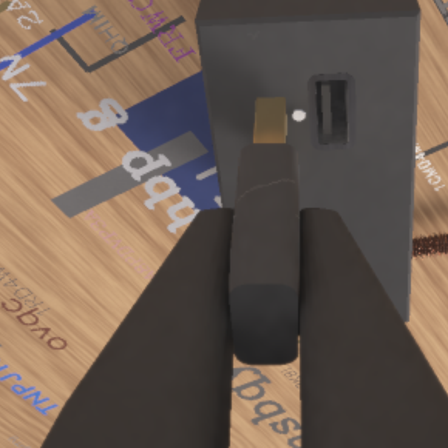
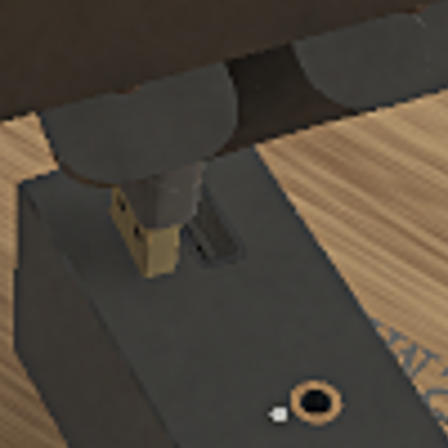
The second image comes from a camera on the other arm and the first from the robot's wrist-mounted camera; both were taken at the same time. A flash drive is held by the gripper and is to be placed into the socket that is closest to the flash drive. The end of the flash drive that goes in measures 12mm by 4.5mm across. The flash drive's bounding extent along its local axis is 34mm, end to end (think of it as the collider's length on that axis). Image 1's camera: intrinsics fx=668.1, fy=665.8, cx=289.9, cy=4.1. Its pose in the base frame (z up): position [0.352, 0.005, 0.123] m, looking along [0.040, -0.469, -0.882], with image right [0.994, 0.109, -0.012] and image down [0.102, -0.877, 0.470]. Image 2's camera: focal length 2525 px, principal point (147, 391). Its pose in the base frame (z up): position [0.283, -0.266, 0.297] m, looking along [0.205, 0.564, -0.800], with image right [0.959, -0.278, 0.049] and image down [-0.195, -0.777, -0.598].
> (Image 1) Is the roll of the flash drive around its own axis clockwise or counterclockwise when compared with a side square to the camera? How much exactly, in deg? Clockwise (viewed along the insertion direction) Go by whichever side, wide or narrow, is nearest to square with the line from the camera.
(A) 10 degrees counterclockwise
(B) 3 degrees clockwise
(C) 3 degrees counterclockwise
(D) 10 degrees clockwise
C

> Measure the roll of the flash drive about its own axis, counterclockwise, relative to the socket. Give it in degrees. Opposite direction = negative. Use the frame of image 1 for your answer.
-3

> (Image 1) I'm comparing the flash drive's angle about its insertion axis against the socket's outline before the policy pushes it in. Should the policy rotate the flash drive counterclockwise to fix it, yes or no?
Yes.

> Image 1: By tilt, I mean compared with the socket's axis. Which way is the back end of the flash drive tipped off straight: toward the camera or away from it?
The back end is tipped away from the camera.

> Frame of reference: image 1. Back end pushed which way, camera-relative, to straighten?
Toward the camera.

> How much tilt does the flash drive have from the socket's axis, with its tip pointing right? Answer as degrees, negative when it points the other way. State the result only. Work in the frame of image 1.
-1

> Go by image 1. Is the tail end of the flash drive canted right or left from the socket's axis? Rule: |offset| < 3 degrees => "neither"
neither

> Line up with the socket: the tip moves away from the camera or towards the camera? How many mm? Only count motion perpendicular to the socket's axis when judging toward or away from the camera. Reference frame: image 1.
towards, 1 mm

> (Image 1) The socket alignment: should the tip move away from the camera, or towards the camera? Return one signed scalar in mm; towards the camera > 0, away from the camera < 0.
1
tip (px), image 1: (272, 126)
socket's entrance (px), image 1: (332, 112)
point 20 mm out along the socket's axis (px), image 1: (339, 206)
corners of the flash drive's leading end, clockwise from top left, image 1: (256, 96), (285, 96), (287, 155), (259, 155)
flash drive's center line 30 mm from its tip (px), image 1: (266, 295)
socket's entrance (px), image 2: (202, 225)
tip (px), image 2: (142, 241)
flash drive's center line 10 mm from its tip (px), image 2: (147, 193)
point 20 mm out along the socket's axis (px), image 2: (213, 123)
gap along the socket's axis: 2 mm
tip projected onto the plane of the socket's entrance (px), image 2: (141, 250)
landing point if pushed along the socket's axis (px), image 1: (272, 119)

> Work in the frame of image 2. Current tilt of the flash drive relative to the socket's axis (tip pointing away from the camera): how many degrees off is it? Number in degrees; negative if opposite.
2
